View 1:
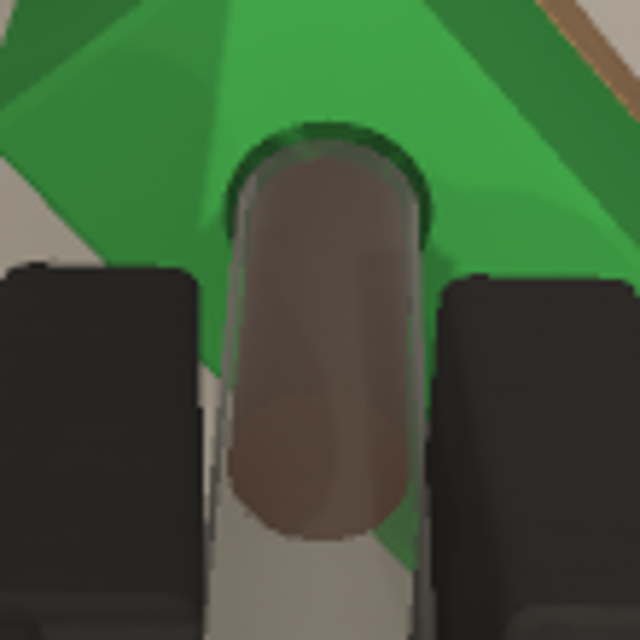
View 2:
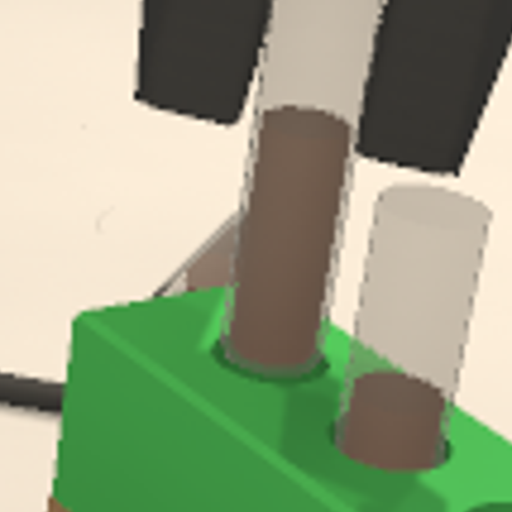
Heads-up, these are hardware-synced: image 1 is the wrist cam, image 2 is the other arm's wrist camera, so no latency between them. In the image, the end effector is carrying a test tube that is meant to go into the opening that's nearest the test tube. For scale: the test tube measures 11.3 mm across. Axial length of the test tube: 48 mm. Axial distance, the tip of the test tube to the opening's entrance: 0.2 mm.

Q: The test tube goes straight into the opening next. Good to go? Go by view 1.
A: Yes. It's lined up and straight, so push it straight in.
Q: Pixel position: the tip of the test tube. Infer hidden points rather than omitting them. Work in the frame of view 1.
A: (327, 212)
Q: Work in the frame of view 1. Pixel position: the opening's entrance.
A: (327, 213)
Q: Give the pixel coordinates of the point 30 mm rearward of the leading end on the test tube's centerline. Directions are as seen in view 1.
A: (317, 502)
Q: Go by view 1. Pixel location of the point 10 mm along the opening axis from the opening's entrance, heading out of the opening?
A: (325, 298)
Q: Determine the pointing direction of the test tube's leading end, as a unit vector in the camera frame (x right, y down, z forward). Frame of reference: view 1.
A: [0.09, -0.48, 0.87]
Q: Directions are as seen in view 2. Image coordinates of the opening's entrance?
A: (270, 356)
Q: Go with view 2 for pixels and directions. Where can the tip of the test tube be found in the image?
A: (270, 354)
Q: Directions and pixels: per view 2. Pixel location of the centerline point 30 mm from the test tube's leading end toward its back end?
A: (311, 95)
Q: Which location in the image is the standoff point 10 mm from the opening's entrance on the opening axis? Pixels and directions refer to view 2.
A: (283, 273)
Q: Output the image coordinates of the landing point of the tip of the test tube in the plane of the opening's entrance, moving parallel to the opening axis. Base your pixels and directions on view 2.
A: (270, 356)
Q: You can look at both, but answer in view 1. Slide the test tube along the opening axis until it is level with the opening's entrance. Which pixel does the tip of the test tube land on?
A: (327, 211)
